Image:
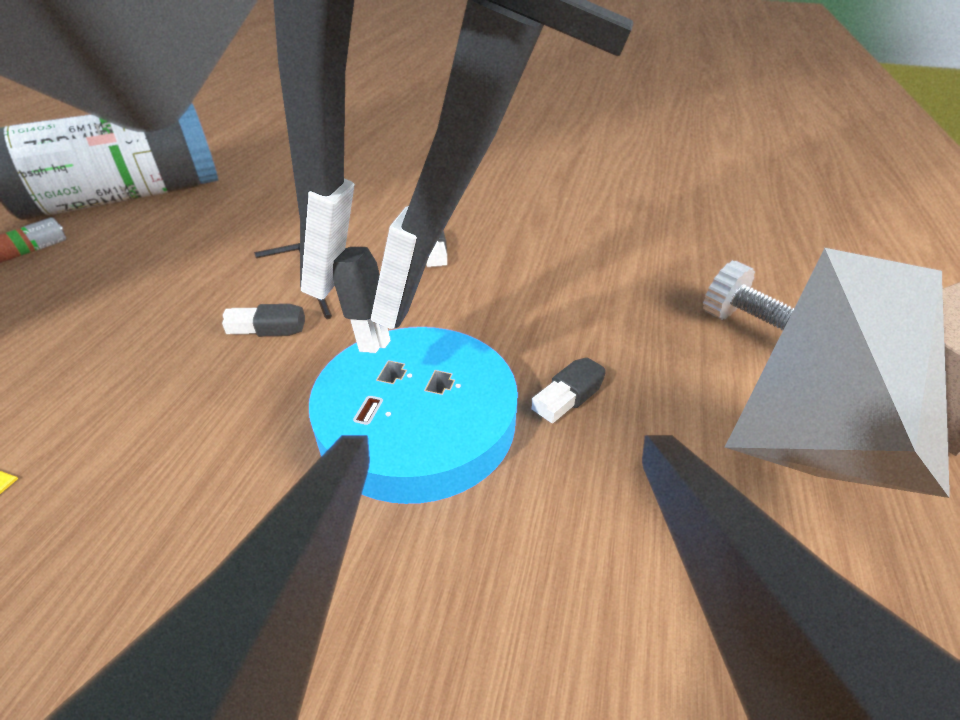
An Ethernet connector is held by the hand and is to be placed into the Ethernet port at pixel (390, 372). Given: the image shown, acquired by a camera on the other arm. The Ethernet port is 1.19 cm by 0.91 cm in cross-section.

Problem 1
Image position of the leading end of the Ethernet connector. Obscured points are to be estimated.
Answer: (374,343)
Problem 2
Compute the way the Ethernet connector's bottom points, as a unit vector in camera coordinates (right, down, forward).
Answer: [0.10, 0.81, 0.58]
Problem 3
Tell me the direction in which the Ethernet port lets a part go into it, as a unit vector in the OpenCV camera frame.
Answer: [-0.01, 0.74, 0.67]
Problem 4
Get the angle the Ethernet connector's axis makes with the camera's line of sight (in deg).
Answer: 58°
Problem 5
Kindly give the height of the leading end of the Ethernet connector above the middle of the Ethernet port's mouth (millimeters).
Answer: 25 mm
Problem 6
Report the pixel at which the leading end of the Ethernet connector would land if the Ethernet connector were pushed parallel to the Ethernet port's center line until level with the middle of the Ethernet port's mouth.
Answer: (382,391)
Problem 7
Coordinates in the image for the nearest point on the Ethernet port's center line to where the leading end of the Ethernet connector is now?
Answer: (384,324)
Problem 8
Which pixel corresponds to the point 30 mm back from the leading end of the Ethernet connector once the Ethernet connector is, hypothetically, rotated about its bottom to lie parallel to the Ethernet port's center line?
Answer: (363,275)
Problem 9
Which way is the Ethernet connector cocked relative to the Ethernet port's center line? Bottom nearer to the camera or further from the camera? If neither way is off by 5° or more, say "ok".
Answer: nearer
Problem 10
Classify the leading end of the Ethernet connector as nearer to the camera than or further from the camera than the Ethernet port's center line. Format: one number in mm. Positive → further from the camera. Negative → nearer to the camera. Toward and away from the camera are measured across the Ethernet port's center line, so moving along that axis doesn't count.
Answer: -11
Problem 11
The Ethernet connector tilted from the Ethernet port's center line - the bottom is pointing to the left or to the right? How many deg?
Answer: right, 5°
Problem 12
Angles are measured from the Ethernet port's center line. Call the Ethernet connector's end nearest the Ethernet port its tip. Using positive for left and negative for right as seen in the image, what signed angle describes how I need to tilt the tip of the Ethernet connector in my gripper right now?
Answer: 5°
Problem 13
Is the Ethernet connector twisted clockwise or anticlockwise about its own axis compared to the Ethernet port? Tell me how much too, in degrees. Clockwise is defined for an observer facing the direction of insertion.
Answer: anticlockwise, 1°
